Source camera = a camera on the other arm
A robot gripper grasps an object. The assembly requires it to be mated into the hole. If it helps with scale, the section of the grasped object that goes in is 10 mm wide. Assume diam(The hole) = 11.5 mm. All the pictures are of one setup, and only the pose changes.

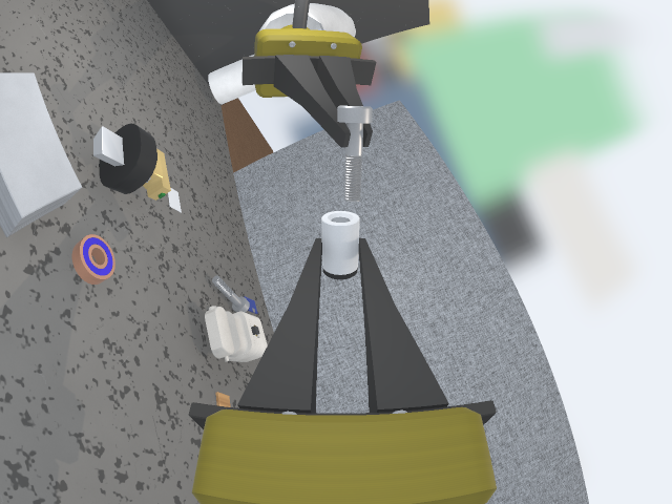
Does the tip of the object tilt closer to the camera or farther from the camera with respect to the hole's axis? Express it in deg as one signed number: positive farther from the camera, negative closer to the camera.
-1

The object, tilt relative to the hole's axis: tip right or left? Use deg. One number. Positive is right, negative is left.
-1

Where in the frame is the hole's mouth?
(340, 217)

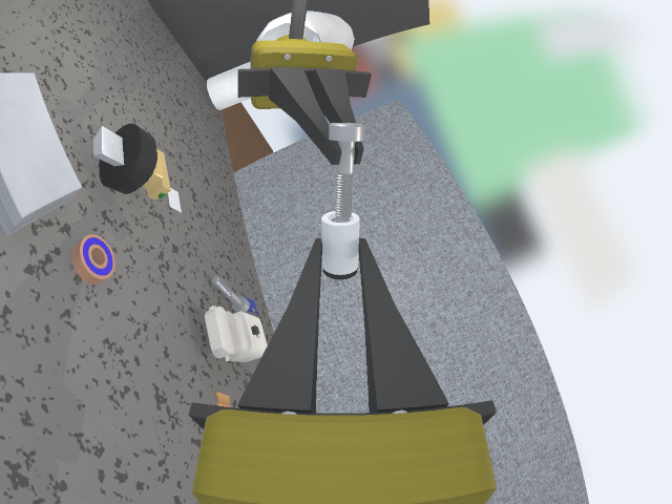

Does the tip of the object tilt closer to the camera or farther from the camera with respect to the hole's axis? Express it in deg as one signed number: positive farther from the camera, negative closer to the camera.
-2

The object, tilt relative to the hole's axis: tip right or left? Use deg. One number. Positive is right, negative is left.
-1

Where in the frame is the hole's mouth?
(340, 217)

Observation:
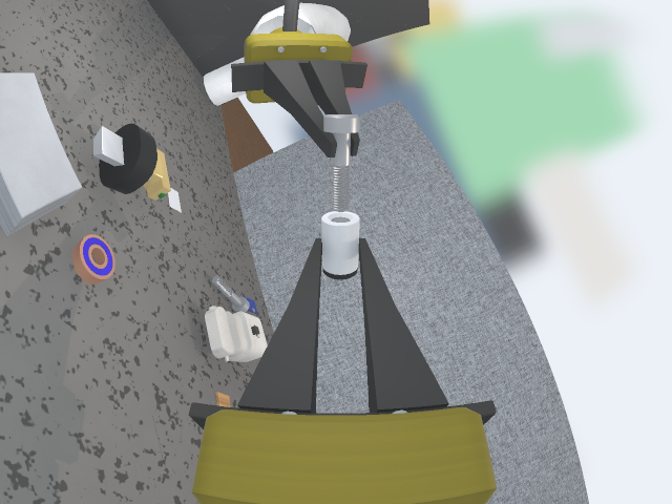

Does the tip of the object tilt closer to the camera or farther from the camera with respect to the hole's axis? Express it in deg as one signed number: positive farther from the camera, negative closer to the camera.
0

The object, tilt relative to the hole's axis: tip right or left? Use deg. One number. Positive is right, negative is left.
0

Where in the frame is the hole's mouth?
(340, 217)

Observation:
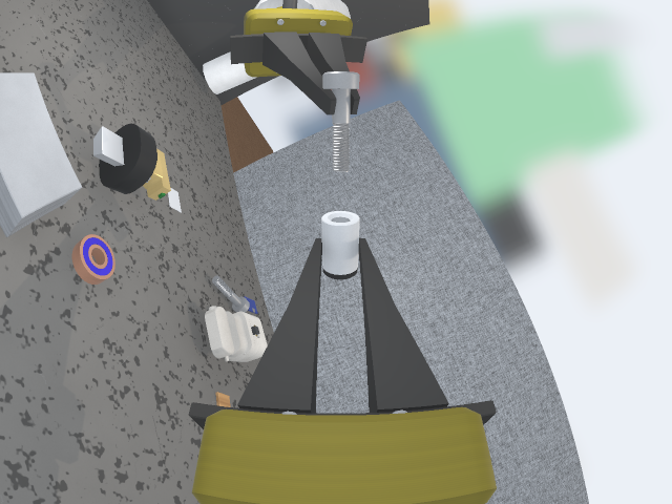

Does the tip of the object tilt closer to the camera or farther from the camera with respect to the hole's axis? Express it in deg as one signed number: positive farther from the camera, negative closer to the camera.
0

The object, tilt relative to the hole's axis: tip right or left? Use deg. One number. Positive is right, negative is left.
0

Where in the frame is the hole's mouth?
(340, 217)

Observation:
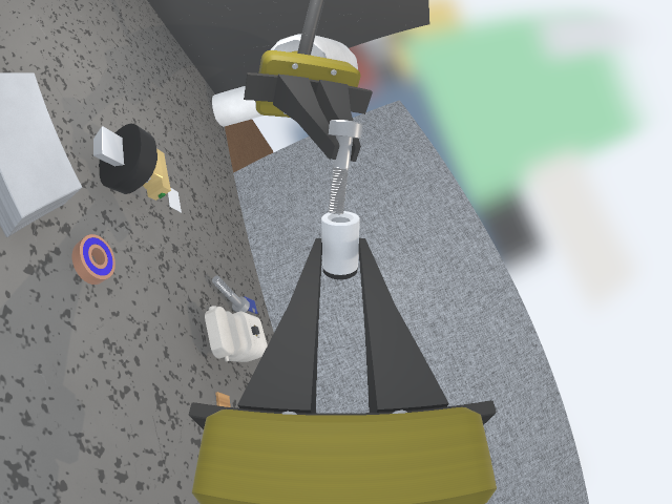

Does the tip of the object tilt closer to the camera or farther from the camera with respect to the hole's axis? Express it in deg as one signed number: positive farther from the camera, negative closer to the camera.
-9

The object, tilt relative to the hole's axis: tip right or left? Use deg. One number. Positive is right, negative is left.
-6

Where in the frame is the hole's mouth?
(340, 217)

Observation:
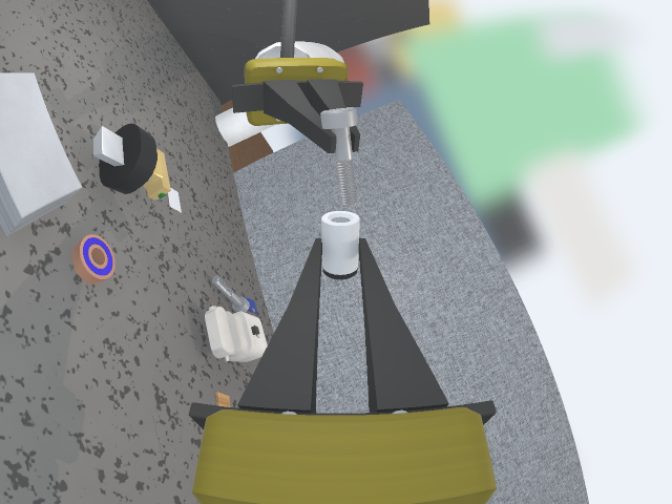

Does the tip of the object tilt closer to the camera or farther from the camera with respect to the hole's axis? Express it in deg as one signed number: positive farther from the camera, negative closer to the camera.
2

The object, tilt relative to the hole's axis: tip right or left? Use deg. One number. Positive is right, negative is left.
7

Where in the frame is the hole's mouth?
(340, 217)

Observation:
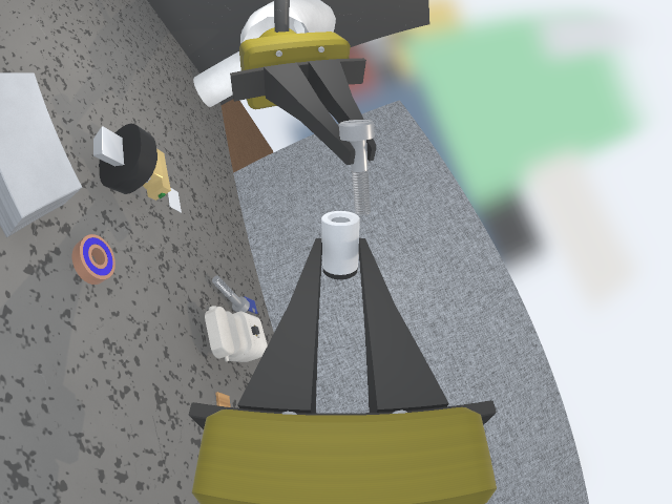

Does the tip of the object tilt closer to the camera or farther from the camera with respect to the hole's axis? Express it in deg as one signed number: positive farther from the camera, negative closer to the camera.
4

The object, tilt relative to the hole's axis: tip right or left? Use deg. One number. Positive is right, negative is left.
5

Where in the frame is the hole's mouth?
(340, 217)
